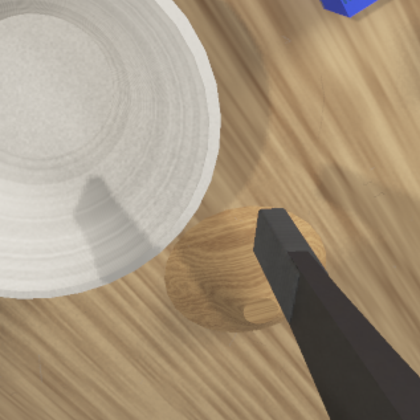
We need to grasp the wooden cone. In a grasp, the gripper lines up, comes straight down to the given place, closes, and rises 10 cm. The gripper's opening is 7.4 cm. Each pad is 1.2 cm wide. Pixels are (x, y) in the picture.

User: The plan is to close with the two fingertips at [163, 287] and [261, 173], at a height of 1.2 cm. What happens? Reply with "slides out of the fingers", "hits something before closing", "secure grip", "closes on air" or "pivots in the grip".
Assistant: closes on air
